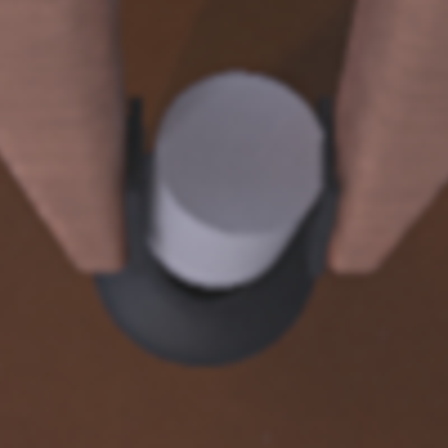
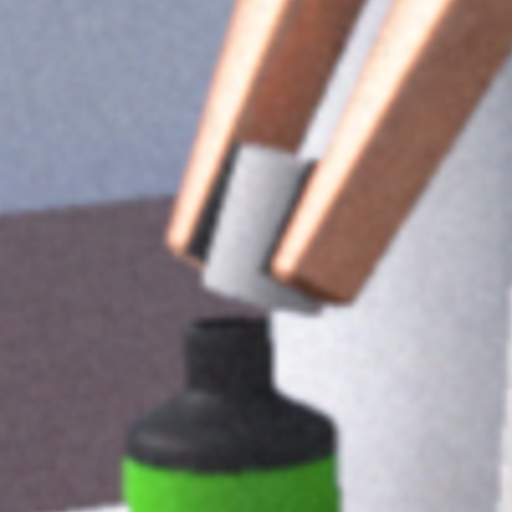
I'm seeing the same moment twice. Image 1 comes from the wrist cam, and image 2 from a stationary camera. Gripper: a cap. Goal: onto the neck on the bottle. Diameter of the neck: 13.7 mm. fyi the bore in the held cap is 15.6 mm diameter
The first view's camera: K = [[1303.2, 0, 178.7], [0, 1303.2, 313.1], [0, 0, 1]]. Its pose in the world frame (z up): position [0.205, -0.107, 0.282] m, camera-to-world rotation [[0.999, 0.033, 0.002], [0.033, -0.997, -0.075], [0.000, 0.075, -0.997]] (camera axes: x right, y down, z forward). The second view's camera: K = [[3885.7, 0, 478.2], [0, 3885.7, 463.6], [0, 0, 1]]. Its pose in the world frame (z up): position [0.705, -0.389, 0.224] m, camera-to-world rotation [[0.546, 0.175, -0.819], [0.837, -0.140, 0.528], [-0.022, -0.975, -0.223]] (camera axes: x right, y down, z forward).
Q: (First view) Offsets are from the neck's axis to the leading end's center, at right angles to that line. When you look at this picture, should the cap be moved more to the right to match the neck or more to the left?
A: left
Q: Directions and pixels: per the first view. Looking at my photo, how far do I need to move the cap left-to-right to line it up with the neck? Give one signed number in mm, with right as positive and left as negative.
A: -1.0 mm
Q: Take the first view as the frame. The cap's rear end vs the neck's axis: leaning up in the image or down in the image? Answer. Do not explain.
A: up
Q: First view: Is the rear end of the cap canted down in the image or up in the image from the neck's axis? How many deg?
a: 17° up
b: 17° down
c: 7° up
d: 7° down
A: a
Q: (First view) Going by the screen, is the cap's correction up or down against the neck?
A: The correction is down on the screen.
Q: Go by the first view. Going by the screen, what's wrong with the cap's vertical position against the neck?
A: It's high
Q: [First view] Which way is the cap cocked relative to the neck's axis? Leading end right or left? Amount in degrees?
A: left, 6°
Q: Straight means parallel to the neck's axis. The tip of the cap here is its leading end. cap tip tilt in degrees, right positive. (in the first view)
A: -6
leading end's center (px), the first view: (215, 213)
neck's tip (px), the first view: (207, 257)
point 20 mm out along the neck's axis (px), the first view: (211, 263)
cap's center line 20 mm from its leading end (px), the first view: (240, 158)
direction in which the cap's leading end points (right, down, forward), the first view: [-0.11, 0.23, 0.97]
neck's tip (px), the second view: (228, 324)
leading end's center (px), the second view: (262, 300)
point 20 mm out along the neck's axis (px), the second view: (223, 190)
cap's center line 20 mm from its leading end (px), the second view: (300, 171)
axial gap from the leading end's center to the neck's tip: 3.0 mm
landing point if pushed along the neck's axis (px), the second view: (263, 320)
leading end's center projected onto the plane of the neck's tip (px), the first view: (215, 213)
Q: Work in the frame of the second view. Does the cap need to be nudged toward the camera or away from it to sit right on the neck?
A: Toward it
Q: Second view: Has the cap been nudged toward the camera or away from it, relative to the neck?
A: Away from it
